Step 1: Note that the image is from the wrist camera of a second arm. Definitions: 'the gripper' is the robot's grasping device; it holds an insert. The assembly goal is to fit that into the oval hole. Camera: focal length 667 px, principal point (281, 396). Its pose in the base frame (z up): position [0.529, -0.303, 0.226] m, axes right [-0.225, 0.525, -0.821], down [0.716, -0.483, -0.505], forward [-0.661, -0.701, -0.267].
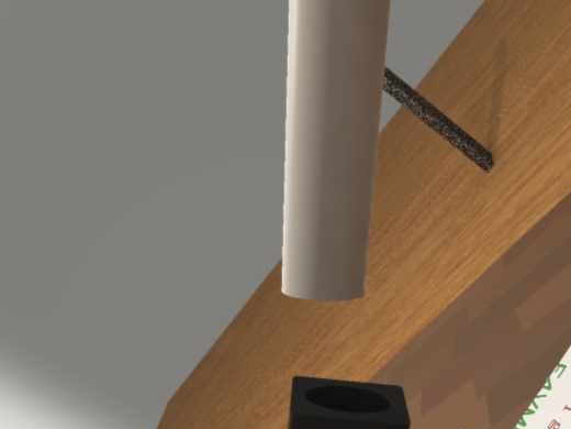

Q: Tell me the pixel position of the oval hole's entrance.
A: (348, 399)

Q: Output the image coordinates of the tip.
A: (323, 292)

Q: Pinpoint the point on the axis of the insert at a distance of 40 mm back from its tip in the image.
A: (335, 77)

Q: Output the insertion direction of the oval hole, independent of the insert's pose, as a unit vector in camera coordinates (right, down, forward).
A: [-0.08, 0.87, 0.49]

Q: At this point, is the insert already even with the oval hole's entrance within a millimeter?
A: no

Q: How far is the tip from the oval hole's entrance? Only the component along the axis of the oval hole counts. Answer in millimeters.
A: 15.3 mm

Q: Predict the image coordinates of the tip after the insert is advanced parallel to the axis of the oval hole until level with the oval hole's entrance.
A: (315, 359)

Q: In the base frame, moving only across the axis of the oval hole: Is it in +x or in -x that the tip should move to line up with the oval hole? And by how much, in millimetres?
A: +x, 14.3 mm

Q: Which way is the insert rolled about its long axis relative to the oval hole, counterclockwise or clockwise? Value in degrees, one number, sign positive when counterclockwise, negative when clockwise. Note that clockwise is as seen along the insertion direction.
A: 0.7

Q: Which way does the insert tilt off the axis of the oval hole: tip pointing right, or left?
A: right

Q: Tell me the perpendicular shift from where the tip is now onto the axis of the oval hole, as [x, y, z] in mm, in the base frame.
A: [14.3, 9.0, -5.3]

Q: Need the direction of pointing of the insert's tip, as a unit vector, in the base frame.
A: [0.32, -0.77, -0.55]

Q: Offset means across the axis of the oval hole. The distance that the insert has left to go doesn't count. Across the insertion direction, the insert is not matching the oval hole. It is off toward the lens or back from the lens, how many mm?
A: Back from the lens, 15.8 mm.

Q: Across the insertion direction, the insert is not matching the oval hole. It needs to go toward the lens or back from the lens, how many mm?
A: Toward the lens, 15.8 mm.
